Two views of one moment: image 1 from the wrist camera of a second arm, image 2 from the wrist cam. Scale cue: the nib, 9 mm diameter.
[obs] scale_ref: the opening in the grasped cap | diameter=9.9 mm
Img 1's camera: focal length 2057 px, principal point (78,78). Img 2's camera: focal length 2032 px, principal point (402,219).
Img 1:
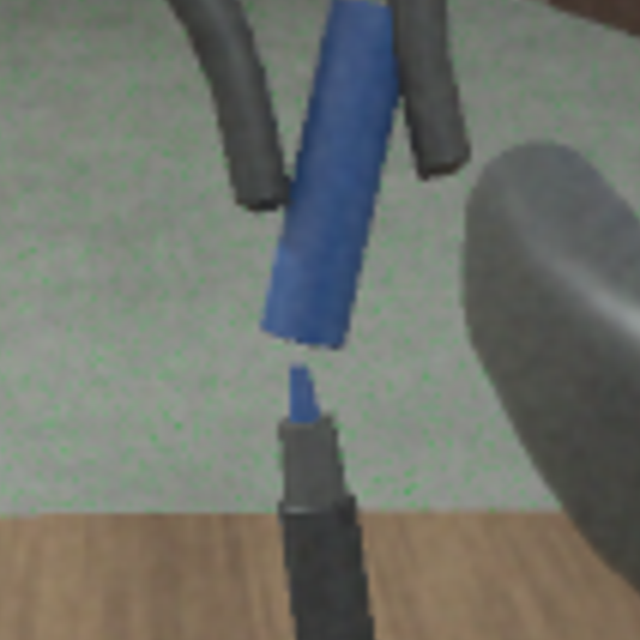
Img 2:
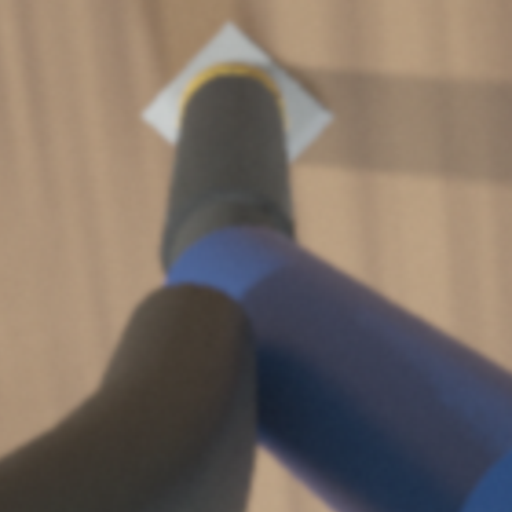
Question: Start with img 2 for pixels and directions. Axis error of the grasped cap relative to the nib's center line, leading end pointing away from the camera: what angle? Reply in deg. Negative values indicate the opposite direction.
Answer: 2
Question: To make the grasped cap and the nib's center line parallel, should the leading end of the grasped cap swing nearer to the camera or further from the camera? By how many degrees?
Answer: Nearer, 2°
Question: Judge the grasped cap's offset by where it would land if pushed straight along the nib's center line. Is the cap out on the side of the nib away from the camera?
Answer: No
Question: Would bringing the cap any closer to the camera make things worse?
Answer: Yes
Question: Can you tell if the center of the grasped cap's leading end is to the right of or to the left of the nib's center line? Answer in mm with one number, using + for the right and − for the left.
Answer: 0.8
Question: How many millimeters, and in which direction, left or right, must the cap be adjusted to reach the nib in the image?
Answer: 0.8 mm, left
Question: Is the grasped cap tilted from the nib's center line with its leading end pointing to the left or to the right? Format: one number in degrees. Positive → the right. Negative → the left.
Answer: -19
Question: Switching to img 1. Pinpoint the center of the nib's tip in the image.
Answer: (298,366)
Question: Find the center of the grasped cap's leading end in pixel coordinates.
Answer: (302,337)
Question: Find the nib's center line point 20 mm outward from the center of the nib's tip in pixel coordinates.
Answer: (280,226)
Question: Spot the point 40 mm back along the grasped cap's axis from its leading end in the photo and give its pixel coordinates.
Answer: (361,62)
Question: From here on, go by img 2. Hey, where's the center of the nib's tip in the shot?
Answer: (227,319)
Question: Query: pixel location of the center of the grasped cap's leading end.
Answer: (239,310)
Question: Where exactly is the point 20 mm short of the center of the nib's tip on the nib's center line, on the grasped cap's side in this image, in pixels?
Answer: (224,409)
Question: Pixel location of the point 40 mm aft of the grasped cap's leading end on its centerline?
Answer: (487,492)
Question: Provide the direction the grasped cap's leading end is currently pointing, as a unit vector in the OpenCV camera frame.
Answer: [-0.40, -0.20, 0.89]
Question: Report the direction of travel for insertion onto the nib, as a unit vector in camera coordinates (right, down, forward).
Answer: [-0.08, -0.24, 0.97]
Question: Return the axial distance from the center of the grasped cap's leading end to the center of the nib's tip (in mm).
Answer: 3.7 mm
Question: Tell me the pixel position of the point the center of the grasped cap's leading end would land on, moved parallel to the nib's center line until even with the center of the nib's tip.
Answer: (239,296)
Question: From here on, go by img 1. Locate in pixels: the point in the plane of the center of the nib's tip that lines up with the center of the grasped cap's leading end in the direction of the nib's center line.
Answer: (305,363)
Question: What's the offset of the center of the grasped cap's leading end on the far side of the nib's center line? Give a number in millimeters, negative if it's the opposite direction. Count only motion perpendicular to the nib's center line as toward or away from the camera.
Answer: 1.7
